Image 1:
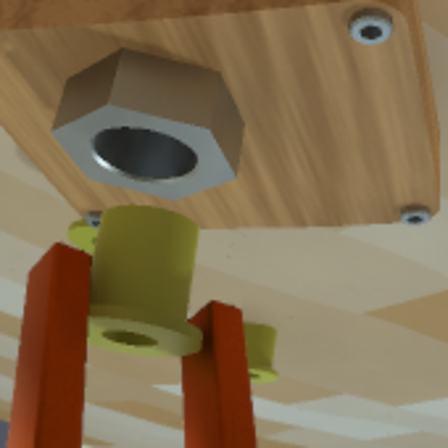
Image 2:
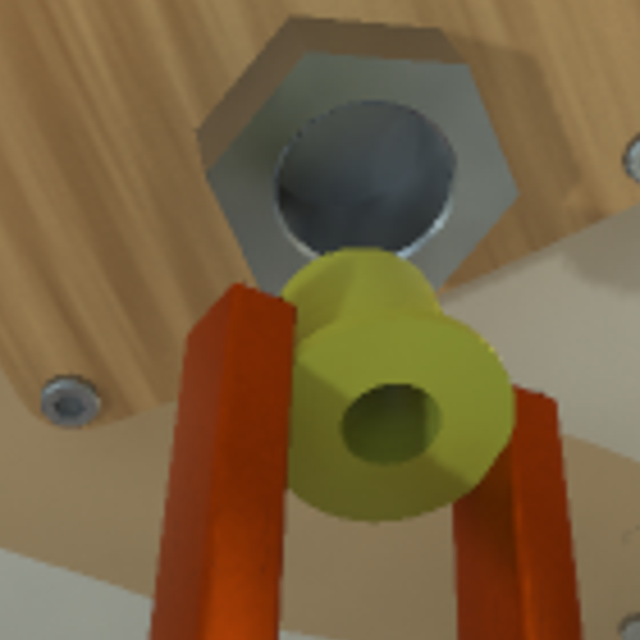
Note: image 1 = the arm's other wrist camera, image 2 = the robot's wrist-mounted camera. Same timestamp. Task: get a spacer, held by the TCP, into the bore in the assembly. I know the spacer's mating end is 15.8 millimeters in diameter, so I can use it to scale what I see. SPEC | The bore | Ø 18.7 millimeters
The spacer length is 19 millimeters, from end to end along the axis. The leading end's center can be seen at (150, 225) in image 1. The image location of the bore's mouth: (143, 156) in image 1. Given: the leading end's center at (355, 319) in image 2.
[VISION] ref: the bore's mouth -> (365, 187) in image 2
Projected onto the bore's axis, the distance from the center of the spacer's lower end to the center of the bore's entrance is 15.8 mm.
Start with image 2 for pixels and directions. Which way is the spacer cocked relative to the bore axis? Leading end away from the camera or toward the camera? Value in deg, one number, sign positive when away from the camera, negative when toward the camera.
2.2

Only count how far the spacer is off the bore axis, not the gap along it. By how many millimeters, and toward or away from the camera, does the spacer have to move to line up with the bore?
5.0 mm toward the camera.

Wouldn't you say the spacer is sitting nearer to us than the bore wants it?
No
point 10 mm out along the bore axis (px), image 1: (132, 206)
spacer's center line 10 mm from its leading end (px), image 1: (139, 282)
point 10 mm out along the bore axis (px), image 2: (385, 229)
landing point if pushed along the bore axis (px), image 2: (327, 246)
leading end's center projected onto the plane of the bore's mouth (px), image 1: (167, 142)

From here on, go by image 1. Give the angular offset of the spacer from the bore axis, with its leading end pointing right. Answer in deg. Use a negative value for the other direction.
-1.9

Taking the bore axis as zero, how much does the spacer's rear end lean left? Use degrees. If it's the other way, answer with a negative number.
-1.9
